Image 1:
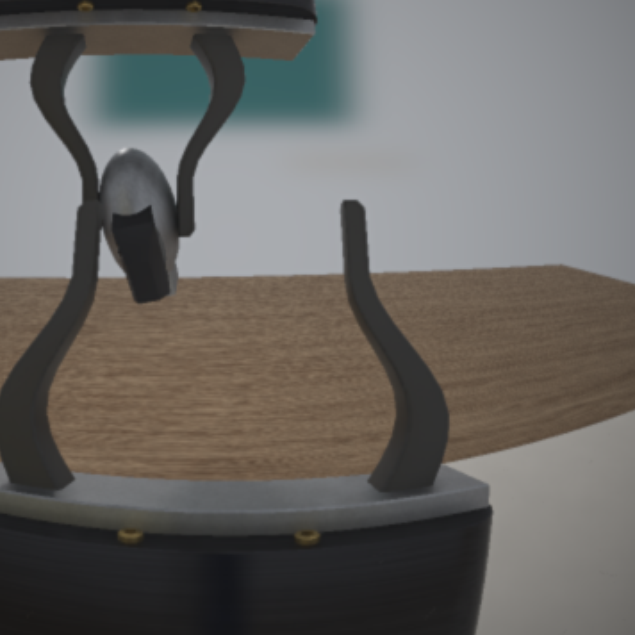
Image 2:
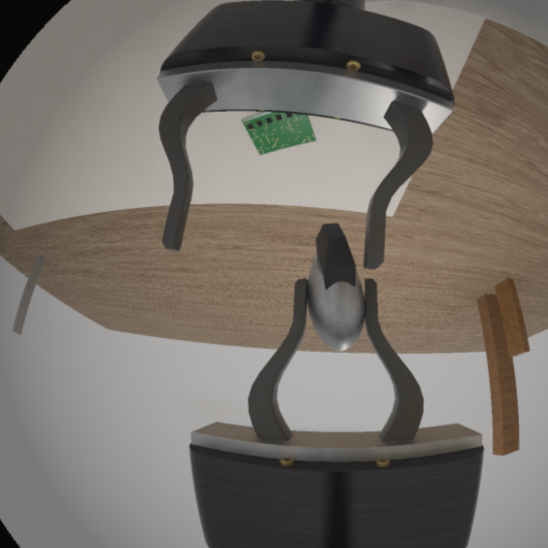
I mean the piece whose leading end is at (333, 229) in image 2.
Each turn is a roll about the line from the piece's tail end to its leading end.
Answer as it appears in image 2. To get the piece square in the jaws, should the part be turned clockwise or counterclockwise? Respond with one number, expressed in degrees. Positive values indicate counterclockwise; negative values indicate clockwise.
-12

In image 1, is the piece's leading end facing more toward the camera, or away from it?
toward
